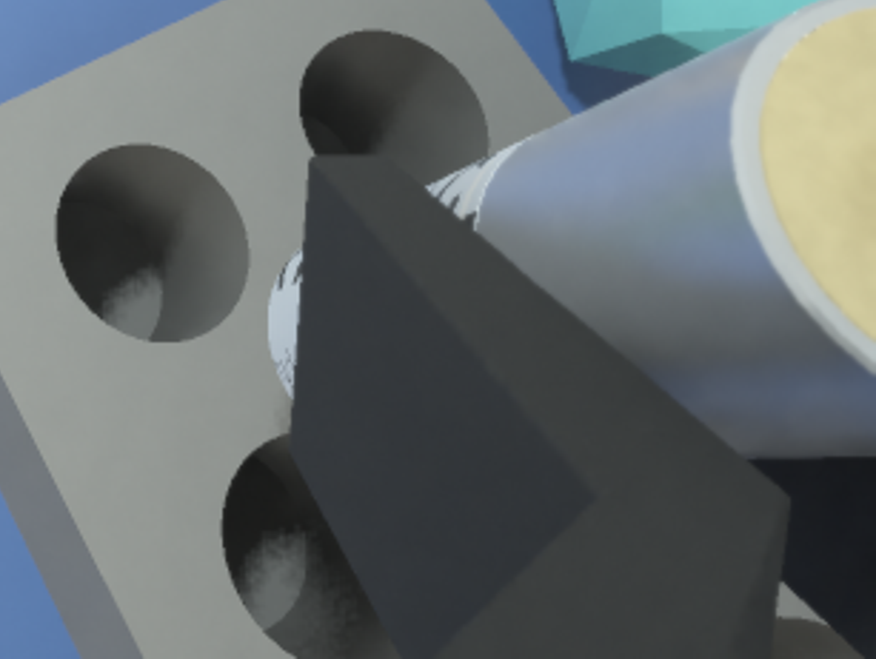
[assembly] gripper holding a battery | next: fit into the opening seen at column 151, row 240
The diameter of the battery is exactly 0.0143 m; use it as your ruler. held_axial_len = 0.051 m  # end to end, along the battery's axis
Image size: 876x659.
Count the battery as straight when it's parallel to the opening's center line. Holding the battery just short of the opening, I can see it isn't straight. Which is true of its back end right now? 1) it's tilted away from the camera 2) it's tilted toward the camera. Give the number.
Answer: 2
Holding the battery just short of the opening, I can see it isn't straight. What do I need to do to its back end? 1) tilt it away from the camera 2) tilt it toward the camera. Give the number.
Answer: 1
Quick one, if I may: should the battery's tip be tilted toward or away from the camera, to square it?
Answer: Toward
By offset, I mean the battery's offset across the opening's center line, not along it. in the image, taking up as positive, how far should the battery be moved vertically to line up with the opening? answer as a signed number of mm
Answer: +11.9 mm
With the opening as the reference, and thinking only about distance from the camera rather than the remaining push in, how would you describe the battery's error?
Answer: Further from the camera than the target
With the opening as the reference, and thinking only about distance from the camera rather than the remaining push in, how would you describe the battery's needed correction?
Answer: Closer to the camera
